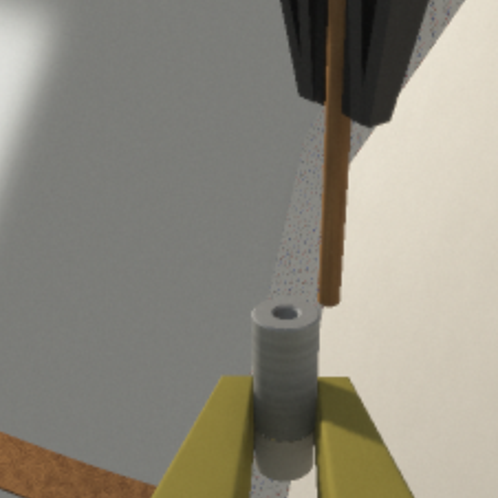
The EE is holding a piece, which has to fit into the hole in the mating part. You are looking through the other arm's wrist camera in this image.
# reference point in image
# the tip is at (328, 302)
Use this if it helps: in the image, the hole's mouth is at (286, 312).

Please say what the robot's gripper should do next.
Swing the piece's tail end 10 deg to the far side, pivoting on its tip. Move the piece 8 mm left and 4 mm to the near side. Then push it straight in.
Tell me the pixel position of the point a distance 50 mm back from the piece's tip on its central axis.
(341, 40)
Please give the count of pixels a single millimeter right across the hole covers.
5.4
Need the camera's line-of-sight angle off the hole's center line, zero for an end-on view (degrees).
60 deg
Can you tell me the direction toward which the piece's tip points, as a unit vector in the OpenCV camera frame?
[0.00, 0.86, 0.51]
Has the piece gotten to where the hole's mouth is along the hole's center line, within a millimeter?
yes
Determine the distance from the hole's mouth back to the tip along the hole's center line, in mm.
0 mm
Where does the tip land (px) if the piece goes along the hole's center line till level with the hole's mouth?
(328, 303)
